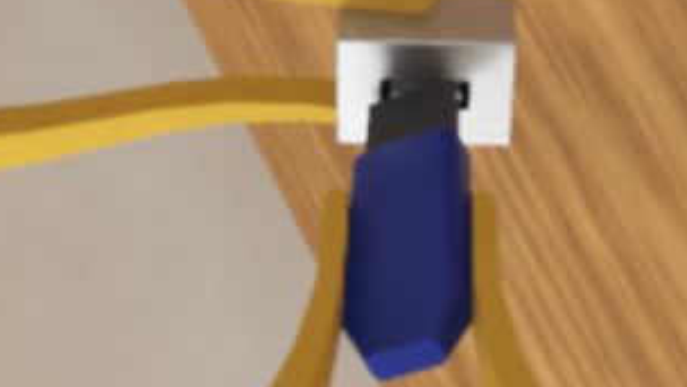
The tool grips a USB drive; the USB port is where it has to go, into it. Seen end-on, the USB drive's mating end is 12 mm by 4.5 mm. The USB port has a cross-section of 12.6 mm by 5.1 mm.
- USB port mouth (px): (425, 94)
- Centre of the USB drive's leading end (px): (413, 102)
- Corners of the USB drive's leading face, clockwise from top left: (367, 104), (447, 76), (460, 101), (380, 127)
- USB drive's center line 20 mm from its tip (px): (410, 200)
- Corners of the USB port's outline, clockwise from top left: (379, 78), (471, 80), (470, 110), (379, 109)
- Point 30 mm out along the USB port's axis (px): (424, 231)
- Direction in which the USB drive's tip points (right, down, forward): [0.05, -0.64, 0.76]
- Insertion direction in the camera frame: [0.04, -0.59, 0.81]
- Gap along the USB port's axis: 2.0 mm
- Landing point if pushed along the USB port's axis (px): (413, 94)
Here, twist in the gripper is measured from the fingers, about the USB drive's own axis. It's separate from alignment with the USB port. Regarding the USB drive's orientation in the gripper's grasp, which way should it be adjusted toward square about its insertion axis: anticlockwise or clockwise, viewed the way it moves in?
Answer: Clockwise
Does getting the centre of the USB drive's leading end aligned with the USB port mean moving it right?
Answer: Yes
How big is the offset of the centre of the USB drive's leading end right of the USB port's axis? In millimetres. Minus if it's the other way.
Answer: -1.6
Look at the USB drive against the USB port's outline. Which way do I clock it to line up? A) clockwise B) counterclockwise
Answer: A
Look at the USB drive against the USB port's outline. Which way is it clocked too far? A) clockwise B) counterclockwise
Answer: B
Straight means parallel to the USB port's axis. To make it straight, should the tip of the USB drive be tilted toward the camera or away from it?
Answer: The tip should be tilted 4.2° away from the camera.
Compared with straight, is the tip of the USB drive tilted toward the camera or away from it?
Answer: The tip is tilted 4.2° toward the camera.
